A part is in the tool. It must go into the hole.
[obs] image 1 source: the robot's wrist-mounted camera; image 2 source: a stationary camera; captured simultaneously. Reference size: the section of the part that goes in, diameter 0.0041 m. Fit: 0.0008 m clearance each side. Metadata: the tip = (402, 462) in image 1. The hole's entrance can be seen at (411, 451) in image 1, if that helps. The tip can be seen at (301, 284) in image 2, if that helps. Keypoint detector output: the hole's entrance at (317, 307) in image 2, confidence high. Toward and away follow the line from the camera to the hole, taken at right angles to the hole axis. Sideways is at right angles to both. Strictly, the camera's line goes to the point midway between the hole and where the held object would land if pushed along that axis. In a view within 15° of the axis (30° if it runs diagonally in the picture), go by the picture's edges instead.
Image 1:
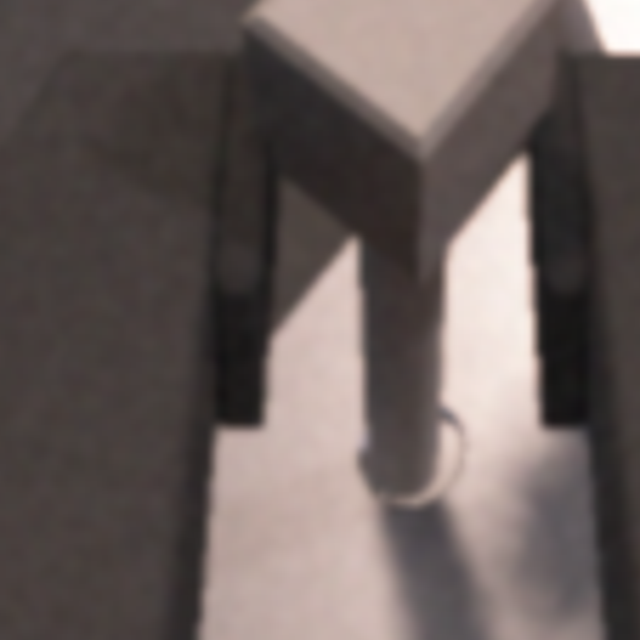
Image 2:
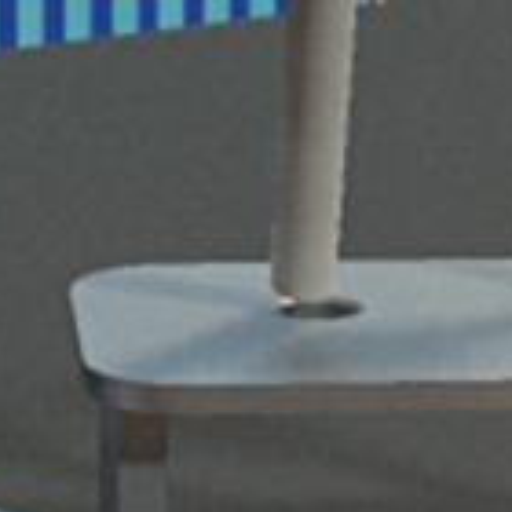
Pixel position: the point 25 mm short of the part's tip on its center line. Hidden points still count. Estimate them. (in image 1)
(402, 325)
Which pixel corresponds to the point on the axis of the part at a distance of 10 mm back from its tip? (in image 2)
(311, 147)
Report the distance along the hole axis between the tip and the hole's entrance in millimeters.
1.7 mm
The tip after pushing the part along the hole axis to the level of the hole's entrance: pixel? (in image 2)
(301, 311)
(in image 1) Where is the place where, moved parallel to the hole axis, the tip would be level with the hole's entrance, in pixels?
(410, 475)
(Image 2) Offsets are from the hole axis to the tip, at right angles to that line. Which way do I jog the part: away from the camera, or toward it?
away
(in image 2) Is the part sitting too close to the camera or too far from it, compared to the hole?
Too close
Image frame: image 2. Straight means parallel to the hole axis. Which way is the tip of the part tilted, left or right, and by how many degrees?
Left, 3 degrees
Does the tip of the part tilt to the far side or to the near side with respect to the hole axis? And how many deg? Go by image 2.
Far side, 18 degrees
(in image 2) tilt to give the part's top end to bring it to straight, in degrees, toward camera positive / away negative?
-18°
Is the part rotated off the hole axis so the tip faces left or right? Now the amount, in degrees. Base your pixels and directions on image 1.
Left, 8 degrees
